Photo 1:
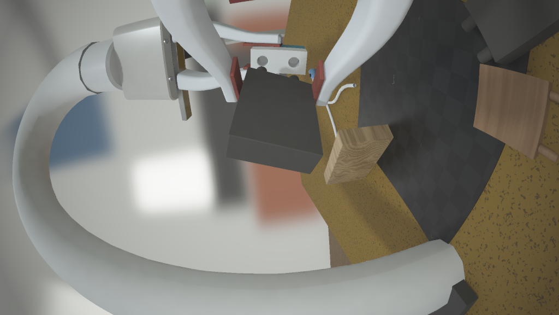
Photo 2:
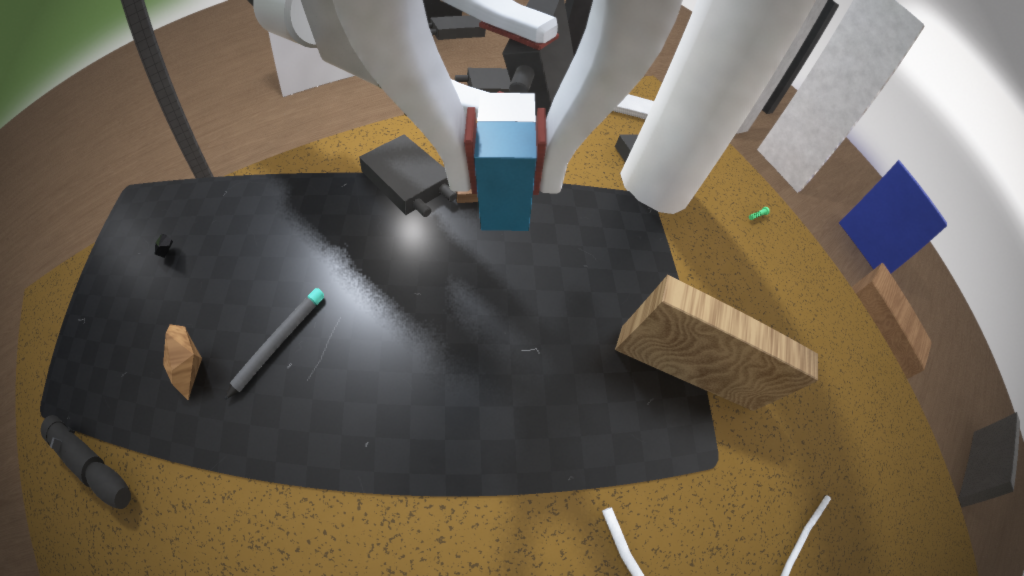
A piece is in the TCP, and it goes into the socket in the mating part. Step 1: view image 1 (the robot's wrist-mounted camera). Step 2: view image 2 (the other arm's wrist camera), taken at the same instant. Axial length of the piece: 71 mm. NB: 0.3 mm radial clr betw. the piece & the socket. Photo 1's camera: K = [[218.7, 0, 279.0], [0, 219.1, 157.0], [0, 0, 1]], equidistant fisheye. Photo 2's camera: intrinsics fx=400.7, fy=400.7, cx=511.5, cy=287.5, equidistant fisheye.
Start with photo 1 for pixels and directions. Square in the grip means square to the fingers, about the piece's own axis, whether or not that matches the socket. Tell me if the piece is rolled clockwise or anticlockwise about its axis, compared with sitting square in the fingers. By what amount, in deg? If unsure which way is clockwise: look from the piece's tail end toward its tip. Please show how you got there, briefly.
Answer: Across its tip, its midline runs from (256, 69) to (298, 80)
Square in the fingers, that would run from (256, 74) to (299, 75)
So it's rolled about 15° clockwise
So: 15 deg clockwise
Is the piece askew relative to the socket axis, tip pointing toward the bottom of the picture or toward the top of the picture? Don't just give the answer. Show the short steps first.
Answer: Tip at (277, 74)
50 mm back along its center line: (275, 123)
If it were straight, that would be at (275, 104)
The difference has a component of 20.5 px toward the bottom of the picture
At about 1.89 px/mm, that's 20.5 / 1.89 = 10.8 mm
Its tail end leans asin(10.8 / 50) = 12° that way, so its tip points toward the top of the picture
So: up
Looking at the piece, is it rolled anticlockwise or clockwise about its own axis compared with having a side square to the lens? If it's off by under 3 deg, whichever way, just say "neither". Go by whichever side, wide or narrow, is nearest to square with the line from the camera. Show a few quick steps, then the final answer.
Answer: Across its tip, its midline runs from (256, 69) to (298, 80)
Square to the camera, that would run from (256, 73) to (299, 76)
So it's rolled about 14° clockwise
So: clockwise
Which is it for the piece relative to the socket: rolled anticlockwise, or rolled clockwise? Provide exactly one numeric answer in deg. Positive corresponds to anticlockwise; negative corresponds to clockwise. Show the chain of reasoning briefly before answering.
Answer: Across its tip, its midline runs from (256, 69) to (298, 80)
Matched to the socket, that would run from (256, 74) to (299, 75)
So it's rolled about 15° clockwise
So: -15
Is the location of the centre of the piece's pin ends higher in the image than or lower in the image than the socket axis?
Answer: lower
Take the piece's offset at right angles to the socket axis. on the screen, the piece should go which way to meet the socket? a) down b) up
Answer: b
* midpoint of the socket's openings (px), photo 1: (278, 61)
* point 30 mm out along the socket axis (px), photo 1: (277, 72)
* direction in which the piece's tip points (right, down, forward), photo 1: [0.02, -0.77, 0.64]
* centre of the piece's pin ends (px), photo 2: (524, 113)
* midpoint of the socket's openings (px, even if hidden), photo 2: (506, 135)
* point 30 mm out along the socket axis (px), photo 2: (508, 84)
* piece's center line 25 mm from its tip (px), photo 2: (537, 76)
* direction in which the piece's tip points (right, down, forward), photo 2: [-0.23, 0.89, -0.39]
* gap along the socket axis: 11.9 mm
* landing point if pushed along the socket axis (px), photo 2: (524, 135)
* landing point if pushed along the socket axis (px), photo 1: (278, 70)
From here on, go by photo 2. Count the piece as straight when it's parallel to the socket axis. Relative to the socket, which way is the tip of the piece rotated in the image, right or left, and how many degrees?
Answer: Left, 13 degrees
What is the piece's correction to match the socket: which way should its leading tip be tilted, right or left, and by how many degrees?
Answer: Right, 13 degrees
